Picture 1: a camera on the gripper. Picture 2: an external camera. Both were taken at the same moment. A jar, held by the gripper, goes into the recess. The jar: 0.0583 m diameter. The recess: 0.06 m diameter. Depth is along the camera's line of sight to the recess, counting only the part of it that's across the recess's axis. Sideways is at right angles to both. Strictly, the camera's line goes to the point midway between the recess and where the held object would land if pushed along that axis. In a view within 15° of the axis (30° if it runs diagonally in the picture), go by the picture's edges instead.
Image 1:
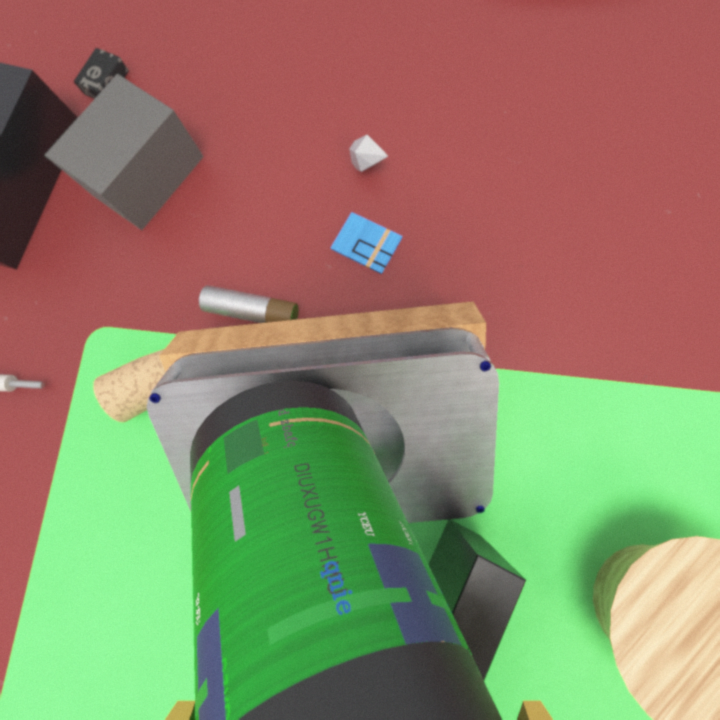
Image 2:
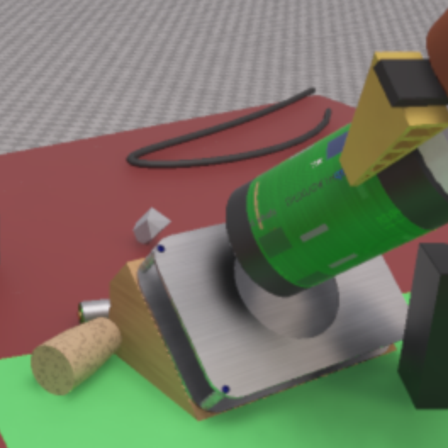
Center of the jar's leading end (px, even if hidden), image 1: (278, 445)
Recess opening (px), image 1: (330, 451)
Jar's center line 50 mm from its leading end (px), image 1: (310, 575)
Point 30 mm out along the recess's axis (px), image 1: (325, 509)
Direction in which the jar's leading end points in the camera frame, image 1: [-0.32, -0.55, 0.77]
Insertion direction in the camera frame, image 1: [-0.01, -0.50, 0.87]
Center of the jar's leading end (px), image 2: (264, 242)
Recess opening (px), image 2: (288, 283)
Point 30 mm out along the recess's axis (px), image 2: (320, 256)
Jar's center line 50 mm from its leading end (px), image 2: (346, 199)
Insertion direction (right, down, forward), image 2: [-0.43, 0.43, 0.79]
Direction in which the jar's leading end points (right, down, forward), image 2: [-0.70, 0.36, 0.62]
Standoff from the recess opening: 16 mm
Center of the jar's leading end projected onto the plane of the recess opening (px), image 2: (249, 257)
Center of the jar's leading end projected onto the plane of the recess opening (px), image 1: (285, 418)

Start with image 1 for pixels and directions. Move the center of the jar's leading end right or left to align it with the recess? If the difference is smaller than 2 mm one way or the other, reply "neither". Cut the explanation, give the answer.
Right

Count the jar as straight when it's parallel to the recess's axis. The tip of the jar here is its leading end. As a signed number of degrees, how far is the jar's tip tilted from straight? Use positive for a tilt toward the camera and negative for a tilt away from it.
+2°

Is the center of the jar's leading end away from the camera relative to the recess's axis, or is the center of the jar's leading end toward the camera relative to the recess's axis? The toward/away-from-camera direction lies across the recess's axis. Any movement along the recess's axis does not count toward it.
Toward

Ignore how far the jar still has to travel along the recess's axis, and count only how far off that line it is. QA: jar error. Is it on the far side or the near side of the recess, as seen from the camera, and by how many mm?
Near side, 13 mm

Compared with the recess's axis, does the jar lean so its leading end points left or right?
Left

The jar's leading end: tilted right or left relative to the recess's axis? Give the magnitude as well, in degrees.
Left, 19°
